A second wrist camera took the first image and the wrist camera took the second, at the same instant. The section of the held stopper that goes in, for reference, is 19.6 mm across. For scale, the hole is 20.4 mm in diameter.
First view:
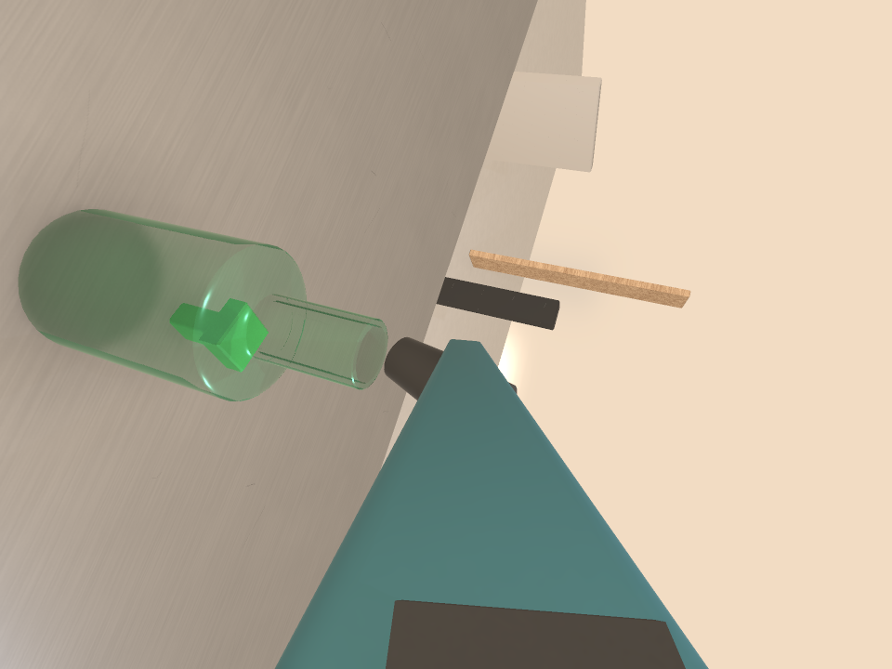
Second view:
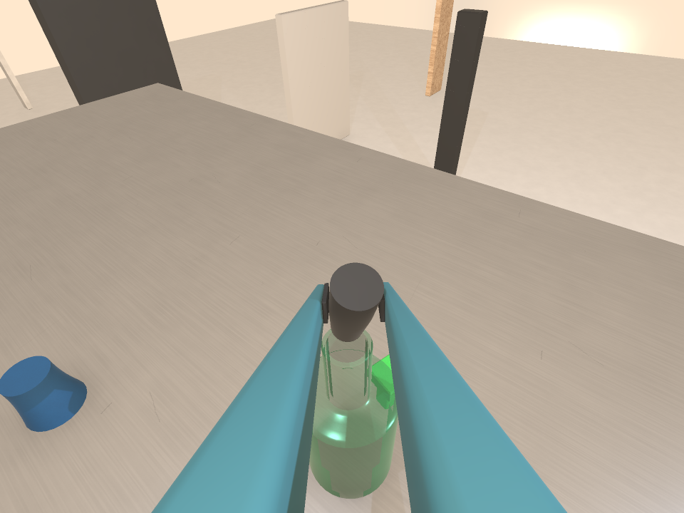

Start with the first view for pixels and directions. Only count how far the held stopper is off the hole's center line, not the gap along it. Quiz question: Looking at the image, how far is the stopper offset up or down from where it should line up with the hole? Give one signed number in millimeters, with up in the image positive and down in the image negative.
+2 mm
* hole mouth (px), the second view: (346, 344)
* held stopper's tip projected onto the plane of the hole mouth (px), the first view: (376, 351)
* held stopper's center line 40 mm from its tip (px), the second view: (356, 286)
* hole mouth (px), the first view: (371, 354)
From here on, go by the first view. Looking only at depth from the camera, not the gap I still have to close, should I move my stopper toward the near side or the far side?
Toward the near side.
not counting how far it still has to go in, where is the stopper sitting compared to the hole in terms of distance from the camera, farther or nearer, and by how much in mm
farther, 3 mm
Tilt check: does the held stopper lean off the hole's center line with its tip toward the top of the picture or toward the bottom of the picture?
up
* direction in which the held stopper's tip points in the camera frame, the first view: [-0.78, -0.41, 0.47]
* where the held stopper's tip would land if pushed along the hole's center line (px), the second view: (347, 337)
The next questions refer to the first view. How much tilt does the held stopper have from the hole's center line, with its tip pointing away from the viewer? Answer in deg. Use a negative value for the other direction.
11
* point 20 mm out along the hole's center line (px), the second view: (346, 317)
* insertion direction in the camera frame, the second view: [0.03, 0.75, 0.66]
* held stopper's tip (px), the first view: (399, 357)
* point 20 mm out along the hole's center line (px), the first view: (425, 369)
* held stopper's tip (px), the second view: (346, 326)
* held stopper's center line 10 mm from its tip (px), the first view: (421, 370)
